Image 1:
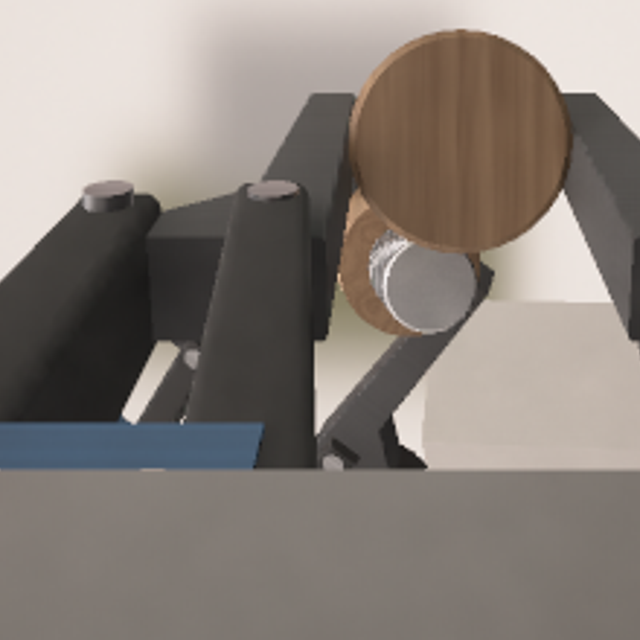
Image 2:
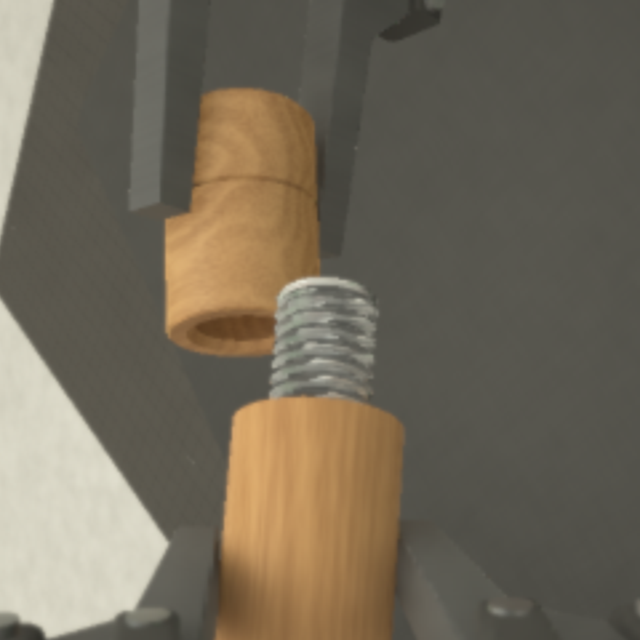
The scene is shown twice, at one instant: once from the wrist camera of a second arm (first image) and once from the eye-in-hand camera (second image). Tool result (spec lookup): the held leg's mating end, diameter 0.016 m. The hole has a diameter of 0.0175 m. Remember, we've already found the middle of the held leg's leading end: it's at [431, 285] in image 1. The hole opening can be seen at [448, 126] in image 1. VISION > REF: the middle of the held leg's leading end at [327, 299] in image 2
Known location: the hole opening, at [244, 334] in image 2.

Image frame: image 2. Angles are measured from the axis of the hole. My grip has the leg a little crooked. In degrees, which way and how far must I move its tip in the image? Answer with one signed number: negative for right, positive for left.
6°
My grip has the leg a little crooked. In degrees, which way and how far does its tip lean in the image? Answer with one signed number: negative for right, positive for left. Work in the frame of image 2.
-6°
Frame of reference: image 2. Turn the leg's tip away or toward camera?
toward
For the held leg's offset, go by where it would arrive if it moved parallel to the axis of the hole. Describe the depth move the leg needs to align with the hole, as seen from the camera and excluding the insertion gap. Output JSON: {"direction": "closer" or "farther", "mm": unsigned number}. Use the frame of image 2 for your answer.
{"direction": "farther", "mm": 21.6}
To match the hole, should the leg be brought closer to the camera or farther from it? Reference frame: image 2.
Farther
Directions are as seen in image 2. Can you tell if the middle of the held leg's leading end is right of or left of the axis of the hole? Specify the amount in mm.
13.9 mm right
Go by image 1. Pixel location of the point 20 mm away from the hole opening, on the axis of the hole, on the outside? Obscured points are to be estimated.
[444, 121]
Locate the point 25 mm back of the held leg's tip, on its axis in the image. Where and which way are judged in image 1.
[407, 261]
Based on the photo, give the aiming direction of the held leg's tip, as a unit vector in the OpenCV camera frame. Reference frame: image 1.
[0.15, 0.00, -0.99]
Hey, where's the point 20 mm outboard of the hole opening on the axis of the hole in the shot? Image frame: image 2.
[247, 445]
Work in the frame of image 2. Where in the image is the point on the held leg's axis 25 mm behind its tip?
[316, 453]
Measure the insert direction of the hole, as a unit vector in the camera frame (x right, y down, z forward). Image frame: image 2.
[-0.03, -0.99, 0.10]
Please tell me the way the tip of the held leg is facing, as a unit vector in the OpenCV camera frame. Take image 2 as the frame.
[0.08, -0.98, 0.21]
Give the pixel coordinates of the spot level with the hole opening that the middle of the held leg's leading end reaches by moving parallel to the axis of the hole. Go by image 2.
[327, 288]
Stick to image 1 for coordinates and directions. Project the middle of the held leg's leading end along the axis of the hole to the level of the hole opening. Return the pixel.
[431, 287]
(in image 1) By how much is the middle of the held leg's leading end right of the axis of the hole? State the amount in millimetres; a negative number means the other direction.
-2.8
